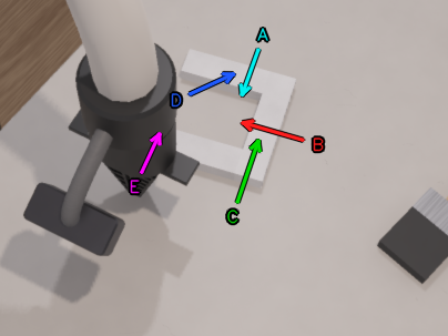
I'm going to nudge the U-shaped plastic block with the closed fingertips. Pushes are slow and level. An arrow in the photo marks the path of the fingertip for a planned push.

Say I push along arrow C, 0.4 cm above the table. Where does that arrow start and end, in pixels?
From (237, 201) to (258, 141)

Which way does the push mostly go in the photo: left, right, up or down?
up

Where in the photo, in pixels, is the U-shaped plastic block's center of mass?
(233, 119)

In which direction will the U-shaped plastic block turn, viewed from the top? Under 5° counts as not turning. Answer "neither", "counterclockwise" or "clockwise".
counterclockwise
